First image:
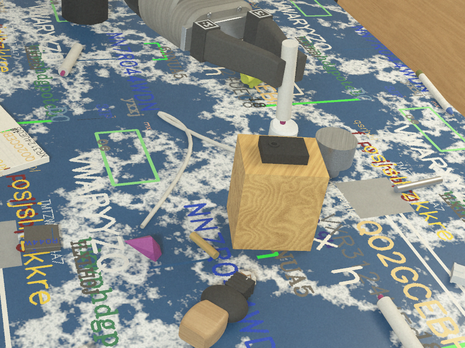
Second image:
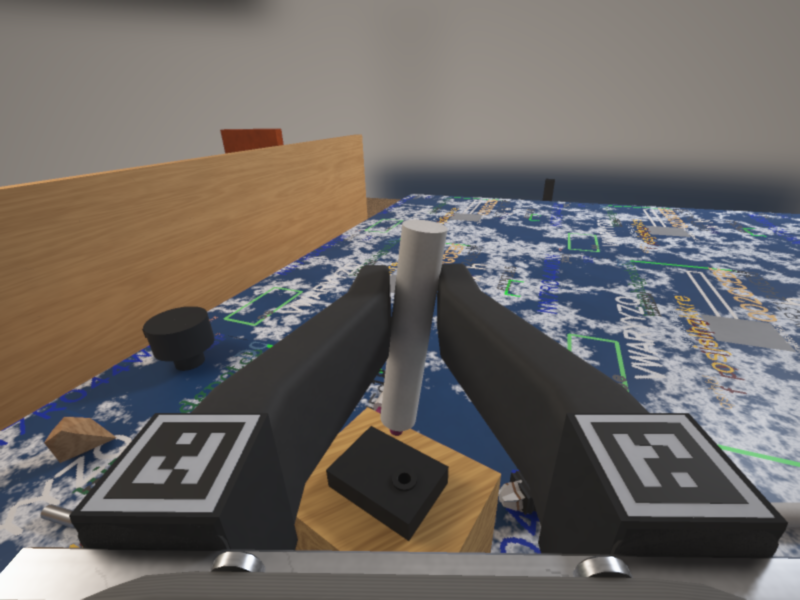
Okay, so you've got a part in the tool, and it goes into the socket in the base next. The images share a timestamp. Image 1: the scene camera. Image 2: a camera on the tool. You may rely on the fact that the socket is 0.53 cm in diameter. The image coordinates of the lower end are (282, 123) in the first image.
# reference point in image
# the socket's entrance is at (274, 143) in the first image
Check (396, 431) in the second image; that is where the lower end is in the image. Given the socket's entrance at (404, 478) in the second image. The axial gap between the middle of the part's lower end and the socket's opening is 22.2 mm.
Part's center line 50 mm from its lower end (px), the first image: (287, 74)
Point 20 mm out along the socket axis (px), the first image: (277, 124)
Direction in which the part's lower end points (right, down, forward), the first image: [-0.03, 0.75, 0.66]
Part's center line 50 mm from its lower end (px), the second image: (412, 314)
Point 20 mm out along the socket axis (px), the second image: (403, 441)
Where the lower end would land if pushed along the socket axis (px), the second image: (397, 472)
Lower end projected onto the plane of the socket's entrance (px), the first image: (278, 144)
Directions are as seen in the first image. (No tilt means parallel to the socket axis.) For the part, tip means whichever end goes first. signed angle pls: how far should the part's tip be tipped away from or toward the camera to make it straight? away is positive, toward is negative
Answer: -6°
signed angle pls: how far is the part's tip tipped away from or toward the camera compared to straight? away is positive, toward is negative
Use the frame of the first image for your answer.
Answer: +6°
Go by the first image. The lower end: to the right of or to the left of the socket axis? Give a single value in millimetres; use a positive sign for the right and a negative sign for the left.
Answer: 3.9
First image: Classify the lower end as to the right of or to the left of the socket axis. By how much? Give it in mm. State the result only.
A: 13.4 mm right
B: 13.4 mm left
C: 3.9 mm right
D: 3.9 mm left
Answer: C
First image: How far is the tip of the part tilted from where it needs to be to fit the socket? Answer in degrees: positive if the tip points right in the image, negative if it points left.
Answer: +5°
